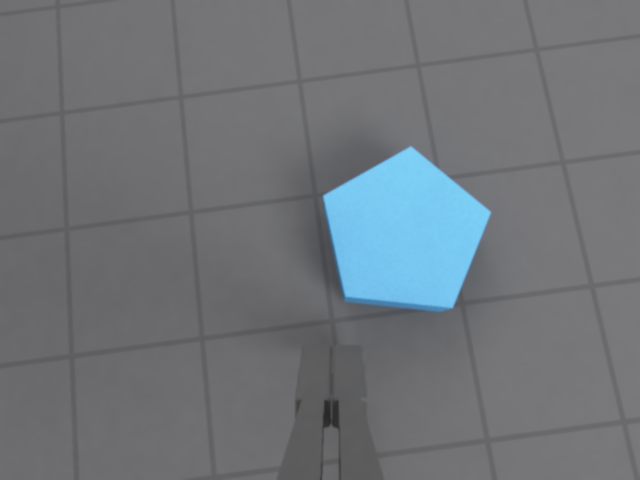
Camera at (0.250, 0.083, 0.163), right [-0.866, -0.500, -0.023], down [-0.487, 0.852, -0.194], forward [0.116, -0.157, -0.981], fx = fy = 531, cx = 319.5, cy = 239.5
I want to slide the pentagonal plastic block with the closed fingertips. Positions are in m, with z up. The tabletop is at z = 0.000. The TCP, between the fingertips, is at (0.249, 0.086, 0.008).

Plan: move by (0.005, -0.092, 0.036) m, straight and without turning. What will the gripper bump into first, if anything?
The pentagonal plastic block

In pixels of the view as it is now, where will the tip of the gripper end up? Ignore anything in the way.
(499, 18)

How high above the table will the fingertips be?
0.044 m

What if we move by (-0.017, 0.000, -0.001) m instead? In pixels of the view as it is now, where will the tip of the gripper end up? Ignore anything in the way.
(384, 388)
